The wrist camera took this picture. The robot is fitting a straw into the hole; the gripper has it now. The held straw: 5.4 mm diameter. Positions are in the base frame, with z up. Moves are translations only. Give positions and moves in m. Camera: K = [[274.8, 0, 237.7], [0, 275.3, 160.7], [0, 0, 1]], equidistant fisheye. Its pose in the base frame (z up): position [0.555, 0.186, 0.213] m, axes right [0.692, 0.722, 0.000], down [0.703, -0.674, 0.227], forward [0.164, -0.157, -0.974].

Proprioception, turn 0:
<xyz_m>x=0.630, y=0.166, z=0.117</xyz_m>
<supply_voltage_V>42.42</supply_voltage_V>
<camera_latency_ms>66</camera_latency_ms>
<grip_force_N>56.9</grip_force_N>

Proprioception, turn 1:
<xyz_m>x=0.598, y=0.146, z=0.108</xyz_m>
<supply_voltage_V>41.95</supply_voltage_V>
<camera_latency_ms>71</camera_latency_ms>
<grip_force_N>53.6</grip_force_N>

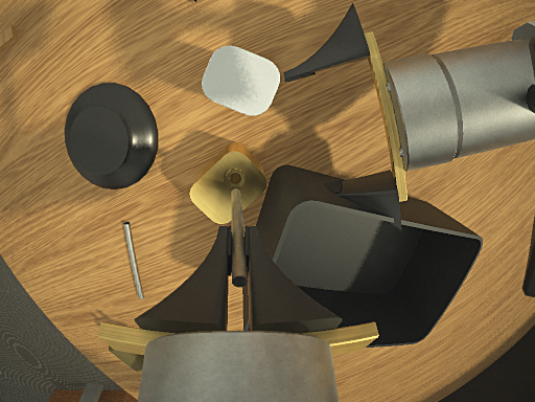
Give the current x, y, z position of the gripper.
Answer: x=0.598, y=0.146, z=0.108

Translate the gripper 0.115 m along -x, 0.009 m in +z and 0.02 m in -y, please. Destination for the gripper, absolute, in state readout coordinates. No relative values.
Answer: x=0.483, y=0.126, z=0.117

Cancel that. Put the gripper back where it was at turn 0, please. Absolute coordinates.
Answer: x=0.630, y=0.166, z=0.117

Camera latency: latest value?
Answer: 71 ms
